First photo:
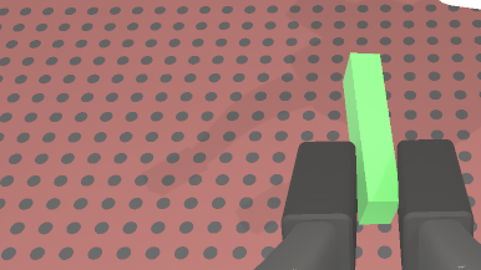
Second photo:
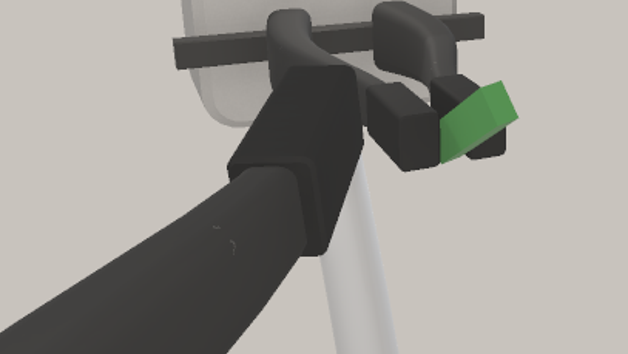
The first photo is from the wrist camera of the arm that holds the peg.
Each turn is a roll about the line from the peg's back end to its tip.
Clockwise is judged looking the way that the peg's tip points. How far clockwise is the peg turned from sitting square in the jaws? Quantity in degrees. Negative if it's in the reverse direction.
12

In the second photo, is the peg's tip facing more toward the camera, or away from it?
Toward
